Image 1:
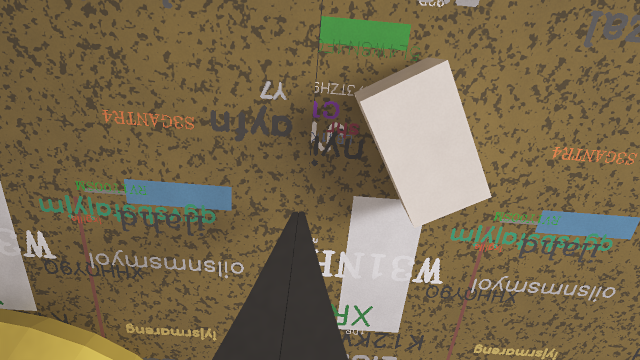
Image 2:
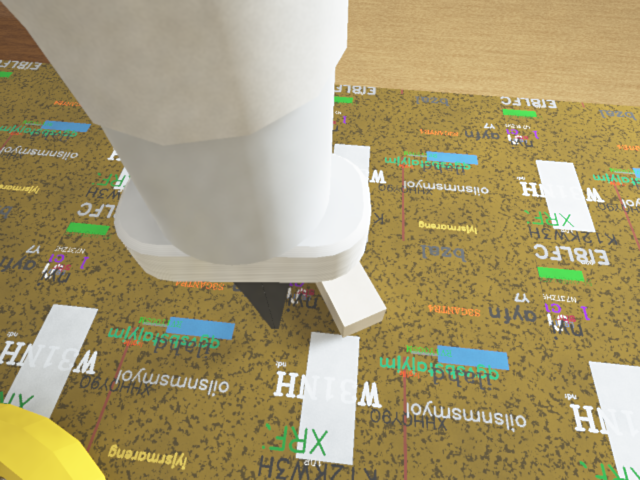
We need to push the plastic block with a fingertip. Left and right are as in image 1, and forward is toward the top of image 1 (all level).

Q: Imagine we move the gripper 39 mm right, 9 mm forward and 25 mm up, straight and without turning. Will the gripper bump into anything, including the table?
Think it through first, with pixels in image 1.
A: Path of the gripper's tip: (298, 215) to (399, 225)
Height above the table: 15 mm to 40 mm
Nothing is in the way.
Answer: No
